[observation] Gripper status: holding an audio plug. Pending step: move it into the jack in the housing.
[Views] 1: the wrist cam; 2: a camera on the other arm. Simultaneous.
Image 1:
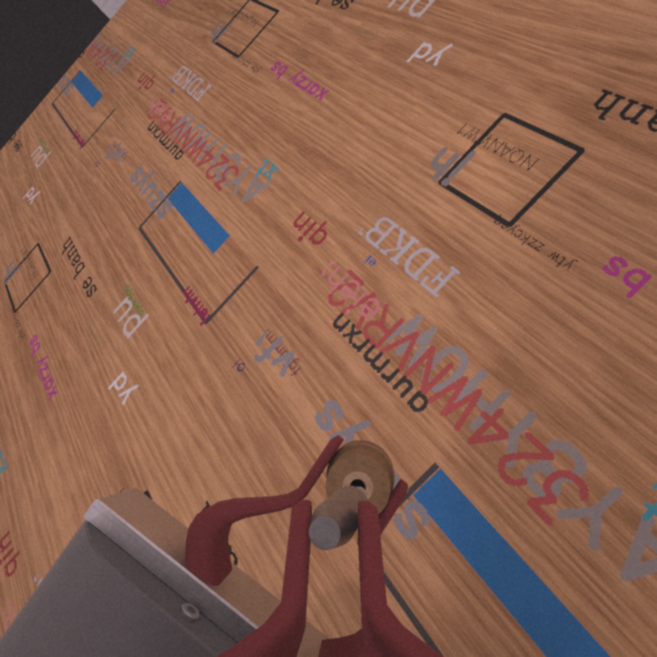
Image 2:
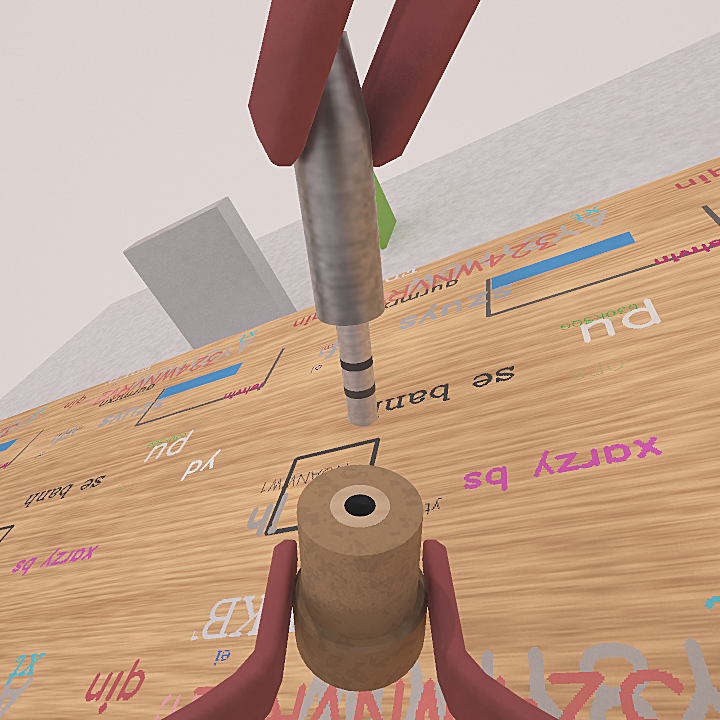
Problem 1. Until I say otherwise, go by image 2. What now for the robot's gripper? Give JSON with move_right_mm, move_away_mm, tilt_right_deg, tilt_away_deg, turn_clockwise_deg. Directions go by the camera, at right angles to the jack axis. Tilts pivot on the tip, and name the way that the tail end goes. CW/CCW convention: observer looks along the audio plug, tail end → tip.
{"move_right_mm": -0.4, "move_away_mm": -1.0, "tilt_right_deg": 6, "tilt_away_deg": 1, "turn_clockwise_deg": 0}
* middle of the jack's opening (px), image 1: (357, 487)
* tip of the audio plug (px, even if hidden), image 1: (359, 494)
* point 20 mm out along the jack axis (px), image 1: (353, 504)
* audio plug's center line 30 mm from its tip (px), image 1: (335, 521)
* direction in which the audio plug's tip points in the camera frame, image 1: [0.19, 0.18, 0.96]
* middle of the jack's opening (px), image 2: (360, 505)
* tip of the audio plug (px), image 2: (363, 420)
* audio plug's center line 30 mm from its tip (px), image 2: (331, 147)
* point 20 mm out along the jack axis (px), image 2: (360, 366)
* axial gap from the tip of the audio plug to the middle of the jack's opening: 12.2 mm
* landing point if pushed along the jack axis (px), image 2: (363, 500)
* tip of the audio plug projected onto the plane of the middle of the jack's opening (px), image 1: (361, 485)
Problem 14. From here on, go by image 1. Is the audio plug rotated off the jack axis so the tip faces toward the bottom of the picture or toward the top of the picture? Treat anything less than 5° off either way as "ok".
ok
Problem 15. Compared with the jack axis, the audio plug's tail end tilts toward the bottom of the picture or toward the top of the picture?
up
